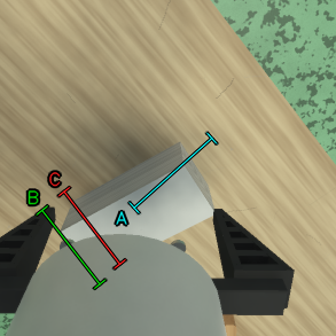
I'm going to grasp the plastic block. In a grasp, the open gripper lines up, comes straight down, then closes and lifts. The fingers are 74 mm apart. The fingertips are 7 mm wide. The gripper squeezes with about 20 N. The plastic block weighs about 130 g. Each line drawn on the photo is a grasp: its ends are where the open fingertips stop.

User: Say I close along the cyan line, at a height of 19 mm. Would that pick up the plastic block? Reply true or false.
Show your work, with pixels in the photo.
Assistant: Open fingertips: [134, 207] and [211, 138]
Way in: a finger hits the plastic block at [124, 223].
Answer: false
